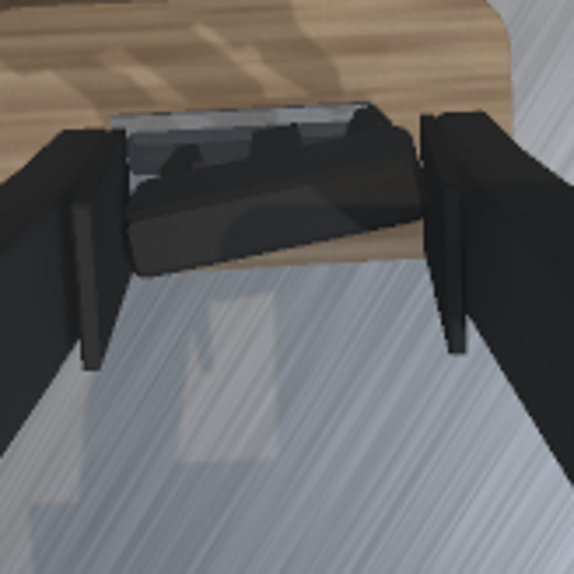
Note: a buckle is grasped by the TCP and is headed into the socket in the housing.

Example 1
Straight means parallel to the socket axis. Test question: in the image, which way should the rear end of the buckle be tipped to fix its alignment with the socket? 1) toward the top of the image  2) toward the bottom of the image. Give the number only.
1
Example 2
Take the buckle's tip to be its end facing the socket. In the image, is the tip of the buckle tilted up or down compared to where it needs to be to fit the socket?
up
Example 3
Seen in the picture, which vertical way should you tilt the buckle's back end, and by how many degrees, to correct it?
Up, 2°
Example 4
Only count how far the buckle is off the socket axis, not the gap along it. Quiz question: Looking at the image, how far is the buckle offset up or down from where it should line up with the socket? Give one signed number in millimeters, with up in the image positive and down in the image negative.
+1.3 mm
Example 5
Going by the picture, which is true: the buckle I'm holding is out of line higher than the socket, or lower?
higher
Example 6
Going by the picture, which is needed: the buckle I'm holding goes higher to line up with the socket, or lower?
lower
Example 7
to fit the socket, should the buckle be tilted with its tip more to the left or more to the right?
left
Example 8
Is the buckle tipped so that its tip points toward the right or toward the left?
Its tip points toward the right.
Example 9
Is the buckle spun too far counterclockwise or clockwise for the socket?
Counterclockwise
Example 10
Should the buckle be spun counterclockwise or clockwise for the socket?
Clockwise
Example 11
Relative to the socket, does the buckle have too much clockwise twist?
No.
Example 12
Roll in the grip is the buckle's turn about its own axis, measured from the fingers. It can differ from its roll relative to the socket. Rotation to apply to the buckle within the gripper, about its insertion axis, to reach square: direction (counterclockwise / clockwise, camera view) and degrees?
clockwise, 10°
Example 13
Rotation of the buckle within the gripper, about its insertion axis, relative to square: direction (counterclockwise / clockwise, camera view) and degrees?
counterclockwise, 10°
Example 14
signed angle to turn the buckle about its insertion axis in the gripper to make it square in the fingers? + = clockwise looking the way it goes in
+10°
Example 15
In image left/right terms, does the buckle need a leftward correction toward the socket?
Yes
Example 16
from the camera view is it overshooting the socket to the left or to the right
to the right
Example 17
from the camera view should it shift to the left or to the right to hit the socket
to the left
